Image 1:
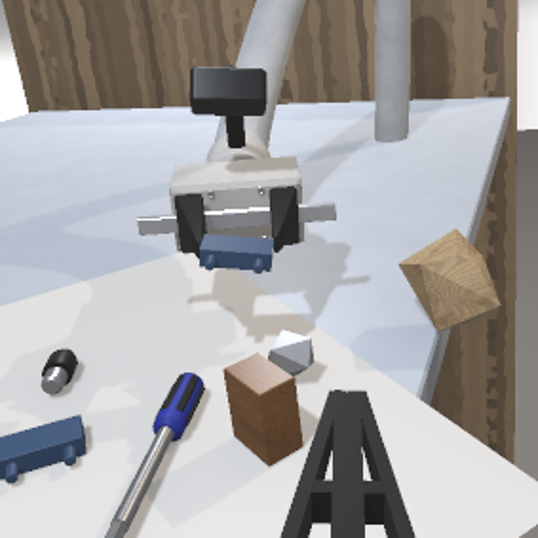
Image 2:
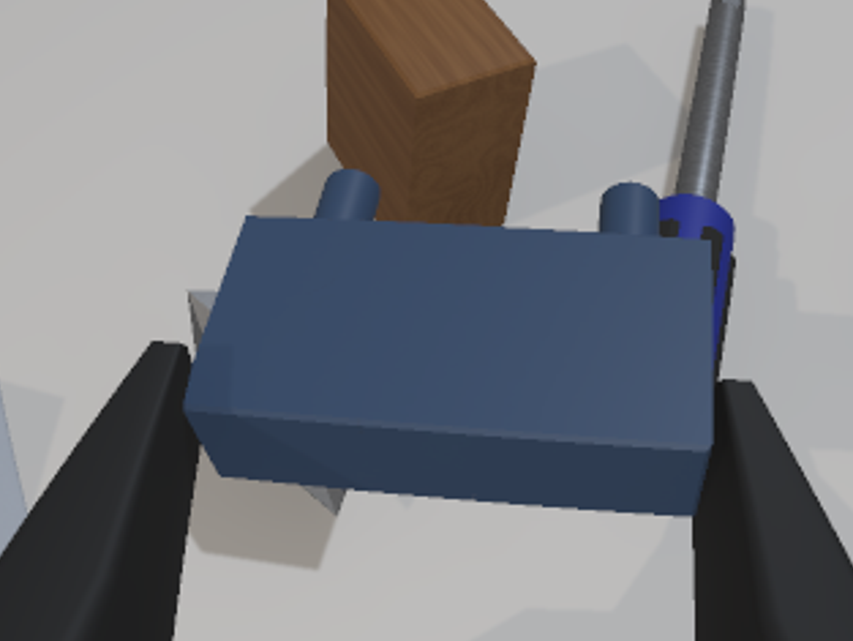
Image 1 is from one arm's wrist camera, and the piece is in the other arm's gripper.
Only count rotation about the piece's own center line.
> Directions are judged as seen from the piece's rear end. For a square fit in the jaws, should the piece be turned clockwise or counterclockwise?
Clockwise
